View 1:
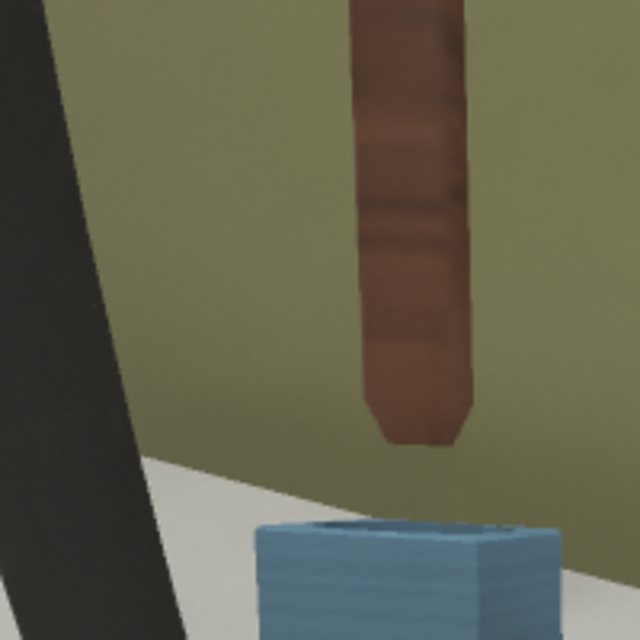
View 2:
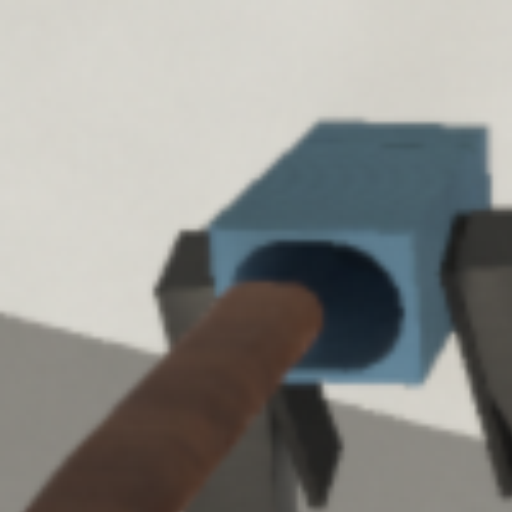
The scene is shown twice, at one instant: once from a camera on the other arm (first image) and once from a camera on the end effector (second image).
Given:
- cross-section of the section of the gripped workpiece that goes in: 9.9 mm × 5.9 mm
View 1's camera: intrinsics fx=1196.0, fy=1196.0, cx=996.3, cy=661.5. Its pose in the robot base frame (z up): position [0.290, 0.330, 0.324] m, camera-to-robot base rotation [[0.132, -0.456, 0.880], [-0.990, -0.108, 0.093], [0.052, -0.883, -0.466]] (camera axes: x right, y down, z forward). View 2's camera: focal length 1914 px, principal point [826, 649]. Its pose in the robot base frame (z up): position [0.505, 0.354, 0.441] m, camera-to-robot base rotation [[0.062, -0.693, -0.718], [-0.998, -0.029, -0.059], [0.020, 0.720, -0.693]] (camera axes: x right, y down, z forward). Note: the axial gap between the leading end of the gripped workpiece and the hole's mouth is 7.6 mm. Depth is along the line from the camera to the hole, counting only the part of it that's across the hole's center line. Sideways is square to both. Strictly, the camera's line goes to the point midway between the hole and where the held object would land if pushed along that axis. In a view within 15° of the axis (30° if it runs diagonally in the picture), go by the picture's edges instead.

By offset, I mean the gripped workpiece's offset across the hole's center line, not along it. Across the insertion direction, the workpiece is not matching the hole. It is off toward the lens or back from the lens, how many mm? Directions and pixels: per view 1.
Back from the lens, 3.2 mm.

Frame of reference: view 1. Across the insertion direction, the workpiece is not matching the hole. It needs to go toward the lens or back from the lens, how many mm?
Toward the lens, 3.2 mm.

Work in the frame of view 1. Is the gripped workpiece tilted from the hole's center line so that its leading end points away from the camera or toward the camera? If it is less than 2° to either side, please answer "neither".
neither

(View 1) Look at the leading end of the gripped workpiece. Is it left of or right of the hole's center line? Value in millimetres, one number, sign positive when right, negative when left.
+0.4
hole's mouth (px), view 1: [417, 527]
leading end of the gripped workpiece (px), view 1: [420, 445]
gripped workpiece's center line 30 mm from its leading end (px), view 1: [410, 110]
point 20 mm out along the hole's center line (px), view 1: [411, 305]
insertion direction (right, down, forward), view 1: [-0.05, 0.99, 0.16]
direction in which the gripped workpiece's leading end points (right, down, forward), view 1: [-0.05, 0.99, 0.16]
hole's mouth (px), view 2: [316, 307]
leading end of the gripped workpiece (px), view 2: [281, 300]
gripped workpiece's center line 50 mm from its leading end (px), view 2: [107, 505]
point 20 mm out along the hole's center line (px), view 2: [264, 373]
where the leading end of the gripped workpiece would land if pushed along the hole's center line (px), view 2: [301, 278]
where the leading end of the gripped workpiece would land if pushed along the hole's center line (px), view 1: [422, 525]

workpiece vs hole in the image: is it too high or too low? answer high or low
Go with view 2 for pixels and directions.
high

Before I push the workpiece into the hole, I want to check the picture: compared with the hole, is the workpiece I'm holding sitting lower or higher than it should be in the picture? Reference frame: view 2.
higher
